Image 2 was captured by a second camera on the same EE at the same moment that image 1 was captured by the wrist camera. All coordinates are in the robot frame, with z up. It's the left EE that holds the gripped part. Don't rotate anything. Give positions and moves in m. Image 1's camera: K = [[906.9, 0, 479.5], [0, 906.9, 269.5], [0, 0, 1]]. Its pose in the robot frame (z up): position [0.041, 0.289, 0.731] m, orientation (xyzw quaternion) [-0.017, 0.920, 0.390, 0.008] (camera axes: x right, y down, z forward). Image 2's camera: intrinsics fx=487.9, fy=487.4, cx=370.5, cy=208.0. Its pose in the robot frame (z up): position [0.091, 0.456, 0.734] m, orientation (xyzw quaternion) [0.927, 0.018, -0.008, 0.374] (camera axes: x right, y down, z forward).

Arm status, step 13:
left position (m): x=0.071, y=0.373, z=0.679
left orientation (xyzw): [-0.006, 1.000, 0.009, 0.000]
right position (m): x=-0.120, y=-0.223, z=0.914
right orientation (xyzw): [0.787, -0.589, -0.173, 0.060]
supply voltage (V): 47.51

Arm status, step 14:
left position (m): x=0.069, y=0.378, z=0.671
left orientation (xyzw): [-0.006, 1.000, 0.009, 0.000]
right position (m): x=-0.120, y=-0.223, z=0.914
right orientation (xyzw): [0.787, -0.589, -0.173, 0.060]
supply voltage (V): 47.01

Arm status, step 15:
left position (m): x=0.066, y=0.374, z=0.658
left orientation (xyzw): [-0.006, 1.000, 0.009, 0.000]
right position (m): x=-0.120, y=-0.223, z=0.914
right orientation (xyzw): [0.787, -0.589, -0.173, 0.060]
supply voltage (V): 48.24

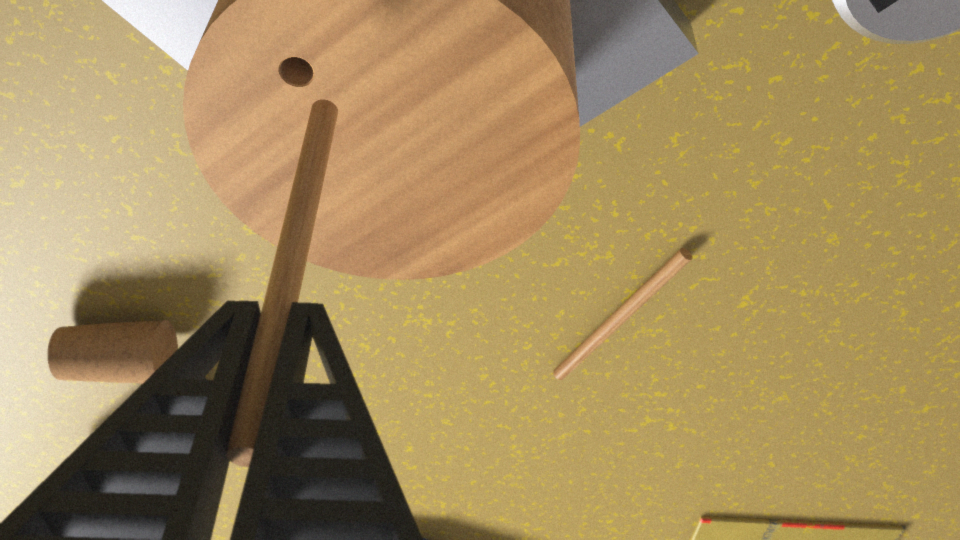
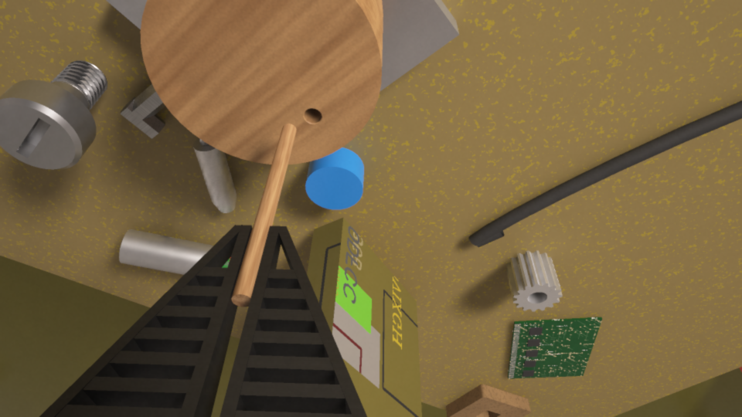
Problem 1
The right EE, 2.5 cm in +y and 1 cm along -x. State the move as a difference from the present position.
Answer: x=-0.010, y=0.025, z=0.000
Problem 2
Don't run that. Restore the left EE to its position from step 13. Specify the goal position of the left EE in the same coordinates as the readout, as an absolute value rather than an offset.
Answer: x=0.071, y=0.373, z=0.679
